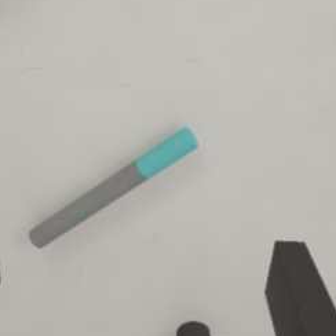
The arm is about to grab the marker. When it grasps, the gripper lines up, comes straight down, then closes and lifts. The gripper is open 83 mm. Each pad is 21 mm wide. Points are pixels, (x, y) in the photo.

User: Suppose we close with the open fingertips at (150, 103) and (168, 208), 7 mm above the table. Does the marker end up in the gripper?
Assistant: Yes
